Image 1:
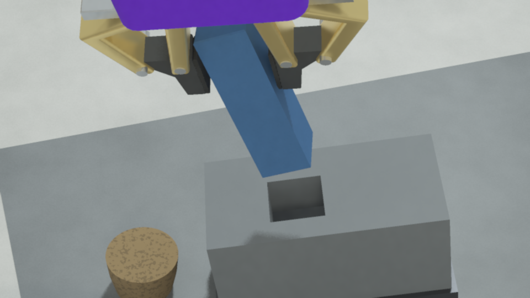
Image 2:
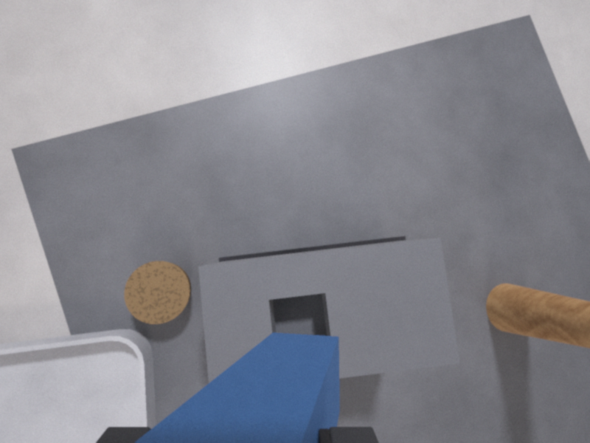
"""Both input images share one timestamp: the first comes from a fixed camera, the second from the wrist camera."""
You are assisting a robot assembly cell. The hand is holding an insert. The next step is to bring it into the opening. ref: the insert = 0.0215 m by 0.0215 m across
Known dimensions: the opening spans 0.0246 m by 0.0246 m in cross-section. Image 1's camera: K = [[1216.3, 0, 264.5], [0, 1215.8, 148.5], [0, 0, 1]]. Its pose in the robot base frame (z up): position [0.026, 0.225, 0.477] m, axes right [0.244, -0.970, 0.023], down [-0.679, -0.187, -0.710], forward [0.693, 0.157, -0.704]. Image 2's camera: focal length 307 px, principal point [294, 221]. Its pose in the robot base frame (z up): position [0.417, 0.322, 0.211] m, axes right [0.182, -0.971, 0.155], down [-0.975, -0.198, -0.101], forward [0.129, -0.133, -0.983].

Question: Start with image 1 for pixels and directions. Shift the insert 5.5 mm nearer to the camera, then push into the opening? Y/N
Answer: No. That move goes the wrong way. Swing the insert's tail end 13 degrees to the right and 4 degrees nearer to the camera, pivoting on its tip. Turn it 7 degrees anticlockwise, as seen from its tail end. Move the insert 5.5 mm further from the camera. Then guide it straight in.
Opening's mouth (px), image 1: [295, 198]
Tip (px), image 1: [288, 155]
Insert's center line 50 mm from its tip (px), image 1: [246, 69]
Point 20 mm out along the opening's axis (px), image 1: [290, 167]
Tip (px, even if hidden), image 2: [305, 369]
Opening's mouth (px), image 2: [300, 325]
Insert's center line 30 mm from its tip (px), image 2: [279, 416]
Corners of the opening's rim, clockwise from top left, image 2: [268, 299], [325, 292], [332, 351], [274, 358]
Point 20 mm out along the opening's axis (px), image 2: [301, 339]
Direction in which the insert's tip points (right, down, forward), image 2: [0.23, 0.11, 0.97]
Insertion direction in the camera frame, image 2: [-0.01, 0.08, 1.00]
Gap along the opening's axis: 33.1 mm
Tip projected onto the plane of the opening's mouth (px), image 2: [302, 338]
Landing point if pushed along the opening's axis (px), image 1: [296, 207]
